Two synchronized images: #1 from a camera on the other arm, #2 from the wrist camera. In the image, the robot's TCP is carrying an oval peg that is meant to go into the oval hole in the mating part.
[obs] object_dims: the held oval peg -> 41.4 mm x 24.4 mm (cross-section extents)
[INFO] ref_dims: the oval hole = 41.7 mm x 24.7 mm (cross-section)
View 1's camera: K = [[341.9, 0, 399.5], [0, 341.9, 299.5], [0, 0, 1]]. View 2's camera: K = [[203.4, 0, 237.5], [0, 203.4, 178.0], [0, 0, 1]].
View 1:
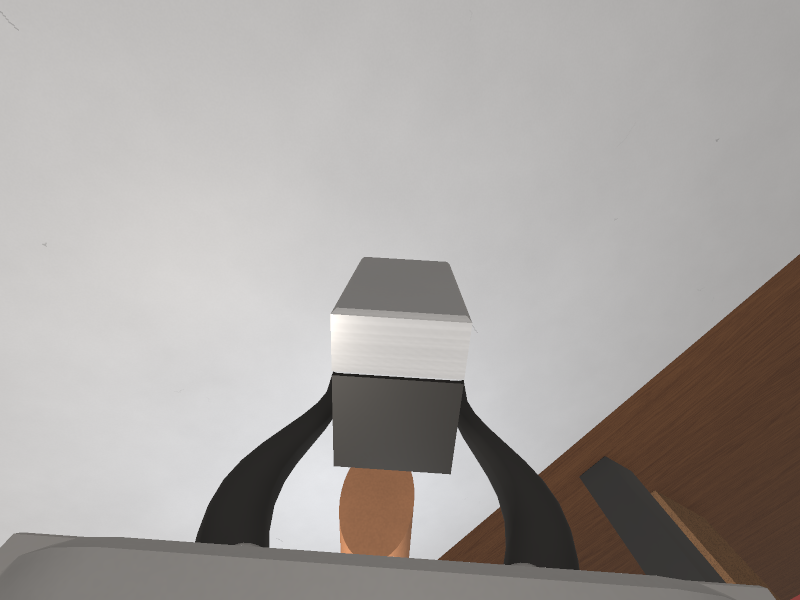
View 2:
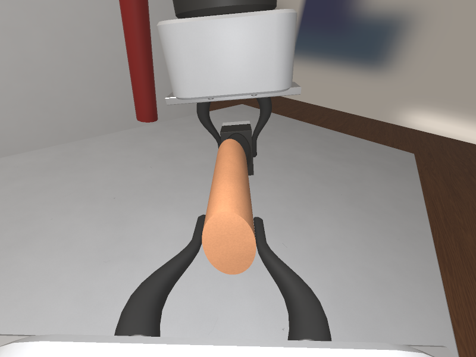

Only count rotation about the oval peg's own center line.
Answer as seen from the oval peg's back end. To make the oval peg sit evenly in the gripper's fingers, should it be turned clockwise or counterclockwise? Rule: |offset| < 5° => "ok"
Clockwise
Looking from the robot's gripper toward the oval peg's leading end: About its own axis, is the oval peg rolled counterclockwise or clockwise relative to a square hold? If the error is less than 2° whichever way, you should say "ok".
Counterclockwise
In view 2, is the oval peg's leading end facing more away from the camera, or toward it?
Away
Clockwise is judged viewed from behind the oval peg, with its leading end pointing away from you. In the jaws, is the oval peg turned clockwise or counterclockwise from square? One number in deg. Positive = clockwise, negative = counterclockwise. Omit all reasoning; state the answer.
-9
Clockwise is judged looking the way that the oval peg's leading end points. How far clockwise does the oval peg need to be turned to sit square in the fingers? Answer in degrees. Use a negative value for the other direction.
+9
